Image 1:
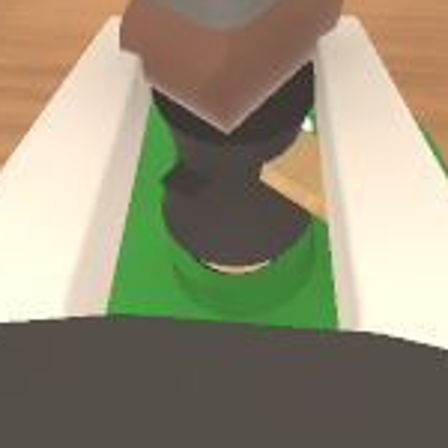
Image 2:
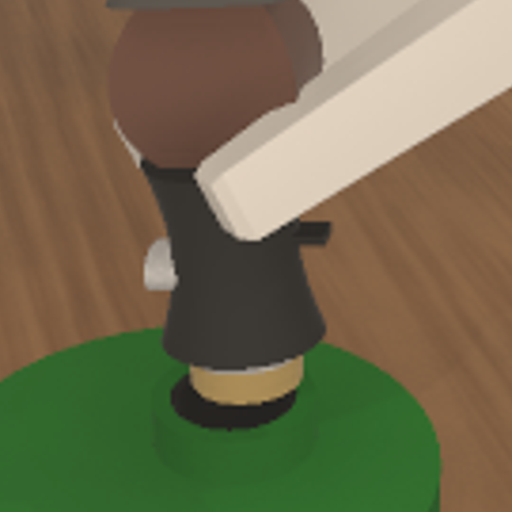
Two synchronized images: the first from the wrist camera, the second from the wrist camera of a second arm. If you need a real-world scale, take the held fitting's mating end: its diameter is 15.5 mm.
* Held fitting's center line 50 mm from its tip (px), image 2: (213, 22)
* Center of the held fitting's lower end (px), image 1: (237, 231)
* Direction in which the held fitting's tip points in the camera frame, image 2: [0.09, 0.88, 0.46]
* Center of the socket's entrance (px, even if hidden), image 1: (239, 225)
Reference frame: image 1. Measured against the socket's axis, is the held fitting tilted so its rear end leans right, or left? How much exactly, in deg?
Right, 6 deg
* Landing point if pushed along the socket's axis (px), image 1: (239, 238)
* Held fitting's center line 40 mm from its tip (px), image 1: (234, 40)
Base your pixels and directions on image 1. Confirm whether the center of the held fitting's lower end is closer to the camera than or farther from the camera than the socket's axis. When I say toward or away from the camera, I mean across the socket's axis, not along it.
Closer
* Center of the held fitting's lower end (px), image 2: (248, 379)
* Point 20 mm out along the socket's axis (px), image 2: (226, 266)
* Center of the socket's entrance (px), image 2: (233, 394)
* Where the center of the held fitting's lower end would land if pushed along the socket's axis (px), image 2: (248, 389)
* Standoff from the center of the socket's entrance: 2 mm
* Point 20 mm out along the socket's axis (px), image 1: (221, 139)
